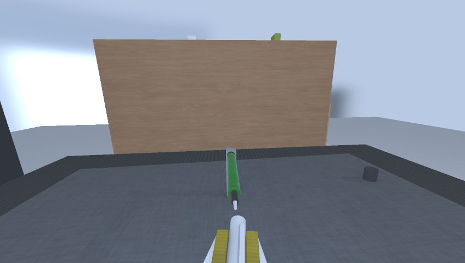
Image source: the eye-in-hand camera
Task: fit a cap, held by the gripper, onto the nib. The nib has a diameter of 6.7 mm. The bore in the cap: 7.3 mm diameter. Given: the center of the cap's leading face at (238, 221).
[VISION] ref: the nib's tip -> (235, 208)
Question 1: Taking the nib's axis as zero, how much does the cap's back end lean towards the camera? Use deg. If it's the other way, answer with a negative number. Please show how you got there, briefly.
If it were straight, the cap would be seen about 41° from end-on
It's seen about 46° from end-on
Its back end leans 46 - 41 = 5° away from the camera, so its leading end points towards the camera
Final answer: -5

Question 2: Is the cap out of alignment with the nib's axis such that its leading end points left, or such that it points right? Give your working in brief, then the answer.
Leading end at (238, 221)
20 mm back along its center line: (236, 248)
If it were straight, that would be at (240, 245)
The difference has a component of 3.9 px left
At about 1.67 px/mm, that's 3.9 / 1.67 = 2.3 mm
Its back end leans asin(2.3 / 20) = 7° that way, so its leading end points right
Final answer: Right

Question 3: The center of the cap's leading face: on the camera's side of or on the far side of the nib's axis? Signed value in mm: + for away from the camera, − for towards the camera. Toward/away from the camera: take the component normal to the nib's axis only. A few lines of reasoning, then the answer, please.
Leading end at (238, 221), nib at (235, 208)
Gap along the axis ≈ 8.7 mm
Pushed straight on, it lands at (237, 212)
Its miss has a component of 4.0 px away from the camera
Scale that way ≈ 1.14 px/mm
Offset = 4.0 / 1.14 = 3.5 mm
Final answer: +3.5
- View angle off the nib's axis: 38°
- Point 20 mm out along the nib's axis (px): (237, 229)
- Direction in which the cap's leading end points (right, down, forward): [0.07, -0.32, 0.94]
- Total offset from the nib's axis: 3.7 mm
